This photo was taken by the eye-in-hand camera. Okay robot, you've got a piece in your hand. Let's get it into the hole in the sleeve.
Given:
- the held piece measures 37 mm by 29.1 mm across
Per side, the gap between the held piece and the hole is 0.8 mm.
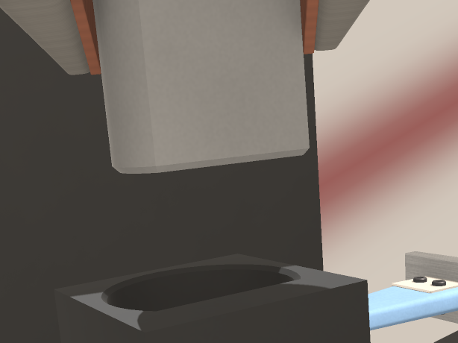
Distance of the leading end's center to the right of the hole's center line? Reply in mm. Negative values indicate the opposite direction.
4

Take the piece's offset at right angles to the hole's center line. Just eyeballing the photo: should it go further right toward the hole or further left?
It should go further left.

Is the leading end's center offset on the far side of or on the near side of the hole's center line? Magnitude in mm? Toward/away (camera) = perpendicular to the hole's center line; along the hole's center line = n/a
7 mm to the near side

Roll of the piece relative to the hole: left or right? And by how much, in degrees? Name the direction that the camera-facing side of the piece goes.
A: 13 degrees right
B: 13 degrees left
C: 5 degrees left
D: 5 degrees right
C

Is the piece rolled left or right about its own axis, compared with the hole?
left
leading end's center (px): [211, 163]
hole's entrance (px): [200, 284]
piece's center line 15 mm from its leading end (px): [203, 81]
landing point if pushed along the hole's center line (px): [222, 290]
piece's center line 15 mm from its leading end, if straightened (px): [203, 81]
